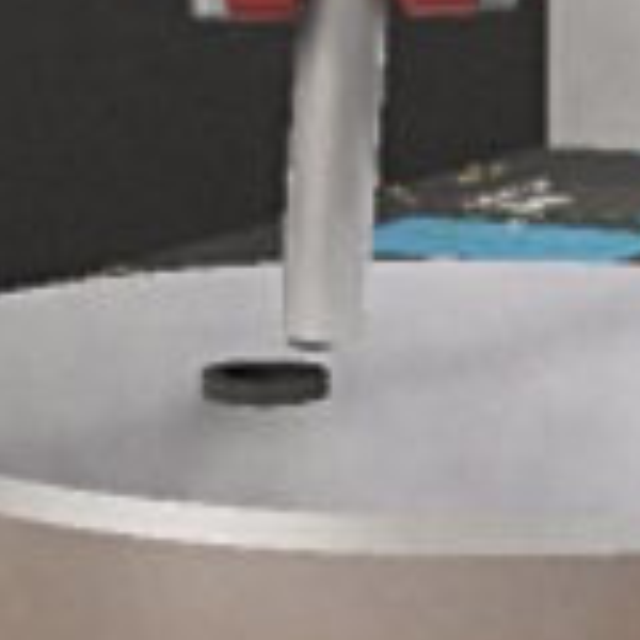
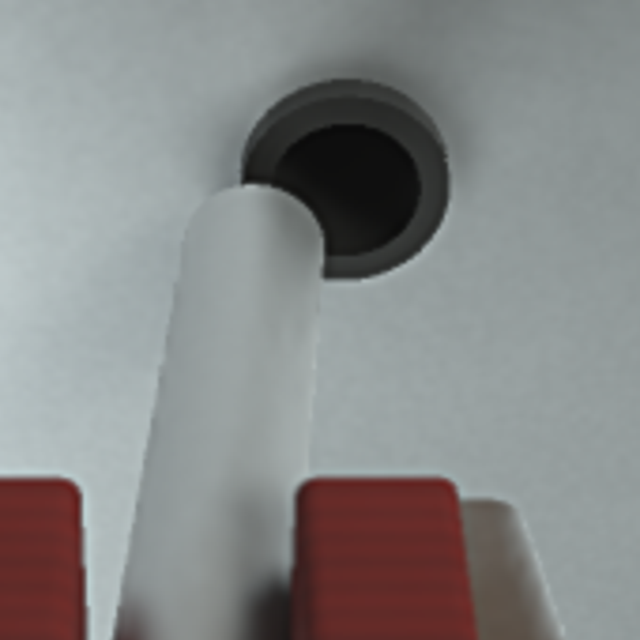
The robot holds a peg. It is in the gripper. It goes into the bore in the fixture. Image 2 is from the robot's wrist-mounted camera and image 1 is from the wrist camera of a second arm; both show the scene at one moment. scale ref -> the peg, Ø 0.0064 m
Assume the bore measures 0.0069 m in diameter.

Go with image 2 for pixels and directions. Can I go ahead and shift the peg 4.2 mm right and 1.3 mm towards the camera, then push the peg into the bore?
Not yet. Swing the peg's tail end 4 degrees right, pivoting on its tip. Then make that move, and guide it straight in.
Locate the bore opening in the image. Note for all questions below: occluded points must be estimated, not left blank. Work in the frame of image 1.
(265, 371)
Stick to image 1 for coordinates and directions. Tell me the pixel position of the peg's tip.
(321, 347)
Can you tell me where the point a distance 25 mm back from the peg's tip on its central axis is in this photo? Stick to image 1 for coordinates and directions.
(342, 14)
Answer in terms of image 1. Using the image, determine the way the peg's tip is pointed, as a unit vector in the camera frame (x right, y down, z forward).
[-0.04, 0.99, 0.15]
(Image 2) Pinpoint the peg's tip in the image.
(255, 235)
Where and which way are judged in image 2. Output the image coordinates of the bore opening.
(345, 191)
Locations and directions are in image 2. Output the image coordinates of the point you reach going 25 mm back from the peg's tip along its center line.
(209, 592)
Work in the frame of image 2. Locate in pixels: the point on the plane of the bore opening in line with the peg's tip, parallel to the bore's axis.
(255, 219)
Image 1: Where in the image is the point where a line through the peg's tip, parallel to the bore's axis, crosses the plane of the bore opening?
(321, 367)
